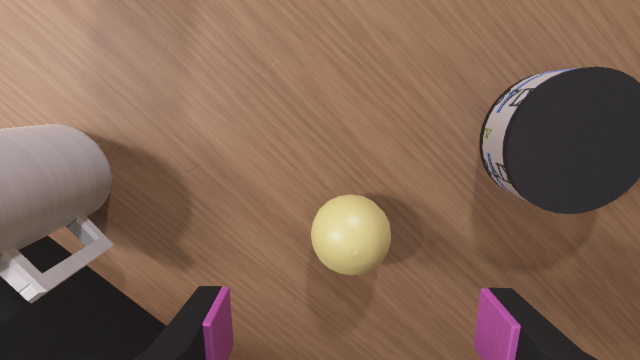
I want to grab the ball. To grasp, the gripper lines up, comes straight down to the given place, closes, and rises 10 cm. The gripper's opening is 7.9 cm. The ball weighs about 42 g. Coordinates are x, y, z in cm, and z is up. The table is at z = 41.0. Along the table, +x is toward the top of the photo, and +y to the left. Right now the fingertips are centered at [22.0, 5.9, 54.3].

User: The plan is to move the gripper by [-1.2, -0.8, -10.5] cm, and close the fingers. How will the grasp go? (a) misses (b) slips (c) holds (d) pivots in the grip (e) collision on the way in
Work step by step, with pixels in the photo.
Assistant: Open fingertips: [289, 228] and [413, 228]
Their height above the table: 2.8 cm
Way in: clear.
The fingers overlap it by 2.3 cm from their tips.
Width at the pads: 5.0 cm
Once gripped, the pads press on it about 10° from head-on.
Weight: about 42 g
Center of mass: [350, 234], 0.5 cm horizontally from the middle of where it's gripped
The pads can hold that.
Answer: c

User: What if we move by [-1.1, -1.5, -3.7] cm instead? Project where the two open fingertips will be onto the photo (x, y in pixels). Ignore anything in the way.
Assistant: [291, 285] and [471, 286]

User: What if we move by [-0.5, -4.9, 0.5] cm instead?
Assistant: [384, 340] and [639, 342]
